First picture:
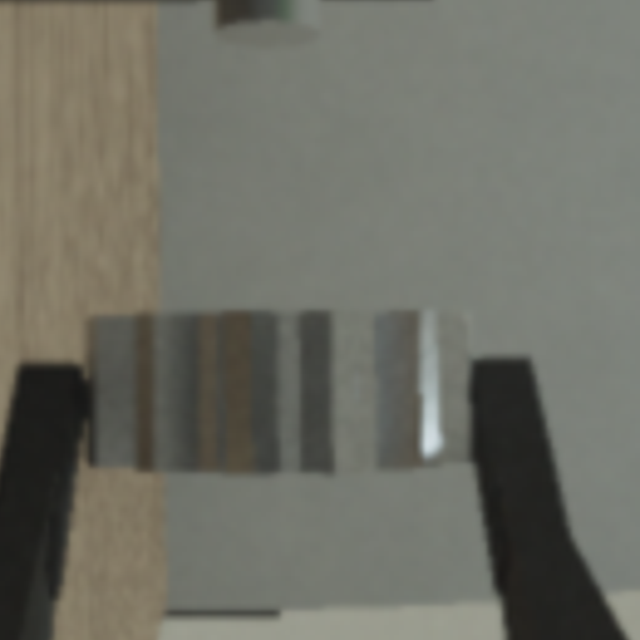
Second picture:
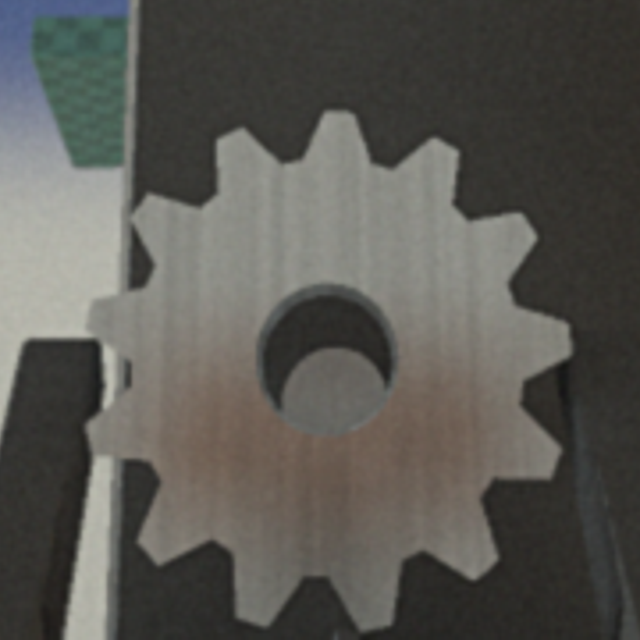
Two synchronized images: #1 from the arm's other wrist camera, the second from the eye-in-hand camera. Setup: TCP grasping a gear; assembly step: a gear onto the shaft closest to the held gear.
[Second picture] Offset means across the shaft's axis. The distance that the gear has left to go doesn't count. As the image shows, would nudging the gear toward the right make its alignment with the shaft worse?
No

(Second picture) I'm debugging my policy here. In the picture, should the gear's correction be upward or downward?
Downward

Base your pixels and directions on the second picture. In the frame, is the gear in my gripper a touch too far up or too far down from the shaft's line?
up
